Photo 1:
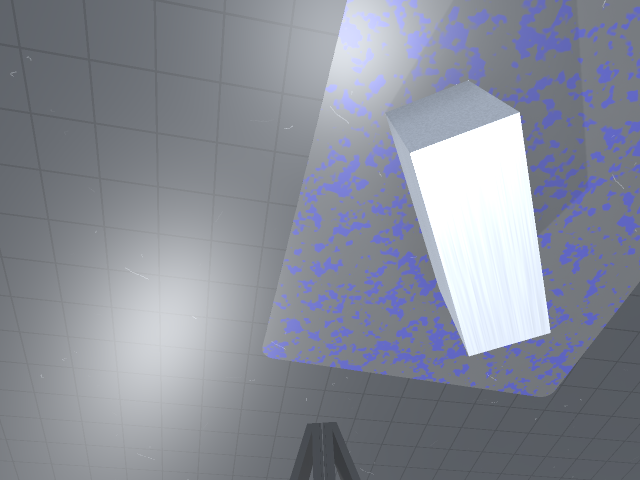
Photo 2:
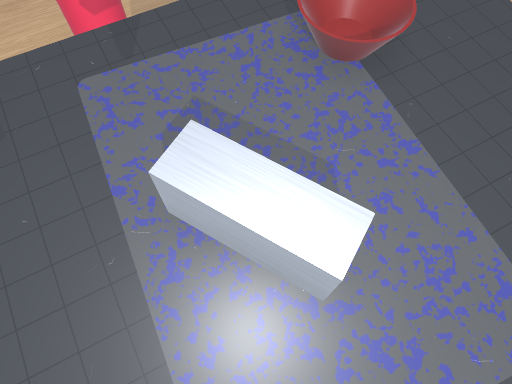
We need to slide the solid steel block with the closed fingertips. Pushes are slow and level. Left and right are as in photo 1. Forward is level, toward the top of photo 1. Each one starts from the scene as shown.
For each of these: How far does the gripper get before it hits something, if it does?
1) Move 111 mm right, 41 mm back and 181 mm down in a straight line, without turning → About 151 mm
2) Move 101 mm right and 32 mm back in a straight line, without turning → All the way
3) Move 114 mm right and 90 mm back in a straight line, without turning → All the way
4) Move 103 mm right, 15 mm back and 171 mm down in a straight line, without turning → About 148 mm
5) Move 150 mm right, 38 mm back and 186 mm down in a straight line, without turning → About 165 mm
